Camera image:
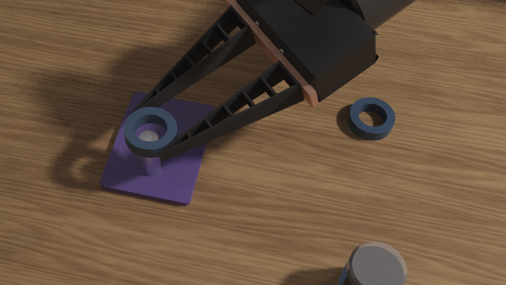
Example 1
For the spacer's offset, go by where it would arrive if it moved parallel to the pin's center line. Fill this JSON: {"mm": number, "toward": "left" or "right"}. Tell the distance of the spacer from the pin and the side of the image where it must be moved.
{"mm": 3, "toward": "left"}

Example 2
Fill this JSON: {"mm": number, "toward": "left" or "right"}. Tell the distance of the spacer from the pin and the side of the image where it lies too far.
{"mm": 3, "toward": "right"}
